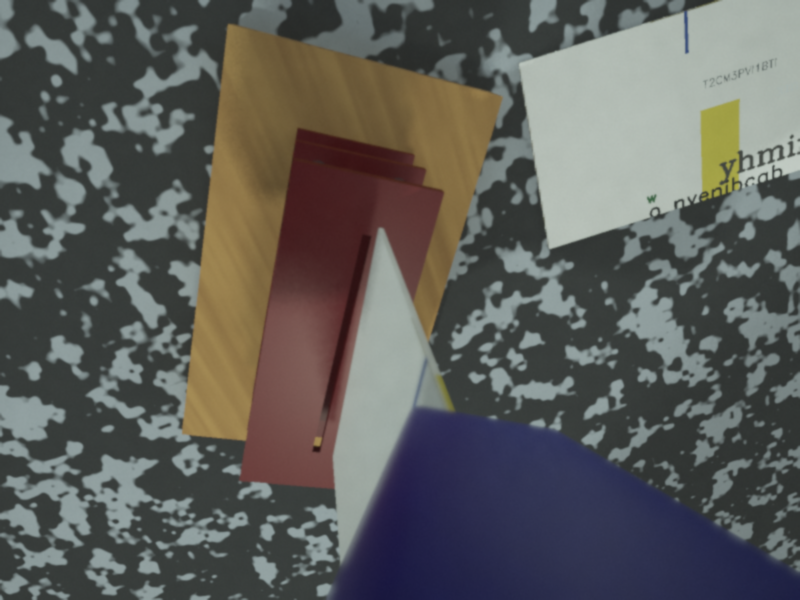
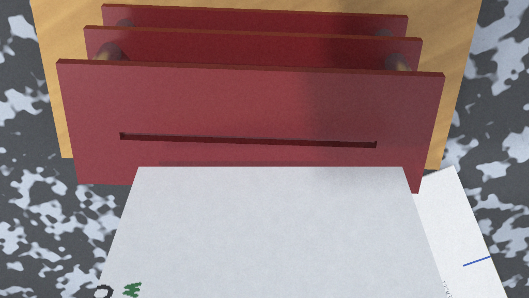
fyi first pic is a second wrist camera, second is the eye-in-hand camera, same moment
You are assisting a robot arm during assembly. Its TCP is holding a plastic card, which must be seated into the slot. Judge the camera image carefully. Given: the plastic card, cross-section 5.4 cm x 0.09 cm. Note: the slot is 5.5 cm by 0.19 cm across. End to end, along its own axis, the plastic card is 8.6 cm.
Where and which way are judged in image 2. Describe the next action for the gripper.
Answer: Twist the plastic card 2° clockwise, as seen from its back end. Shift the plastic card 4.7 mm left and 2.1 mm to the near side. Then push it straight in.
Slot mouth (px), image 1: (339,353)
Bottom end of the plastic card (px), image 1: (355,352)
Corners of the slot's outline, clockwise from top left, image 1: (361,236), (371,238), (320,451), (312,450)
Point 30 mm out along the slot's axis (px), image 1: (347,445)
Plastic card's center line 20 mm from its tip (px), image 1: (365,413)
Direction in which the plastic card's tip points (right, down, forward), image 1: [-0.15, -0.44, 0.89]
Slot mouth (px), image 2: (248,140)
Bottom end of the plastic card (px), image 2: (270,167)
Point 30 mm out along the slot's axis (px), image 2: (243,235)
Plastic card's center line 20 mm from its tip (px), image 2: (270,234)
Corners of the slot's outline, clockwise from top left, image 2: (121,132), (375,140), (373,148), (122,140)
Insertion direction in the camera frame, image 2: [0.00, -0.54, 0.84]
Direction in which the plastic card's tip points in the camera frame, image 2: [0.00, -0.55, 0.83]
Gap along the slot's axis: 6.9 mm
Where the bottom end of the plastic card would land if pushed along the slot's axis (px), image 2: (270,149)
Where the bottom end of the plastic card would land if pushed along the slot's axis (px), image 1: (353,336)
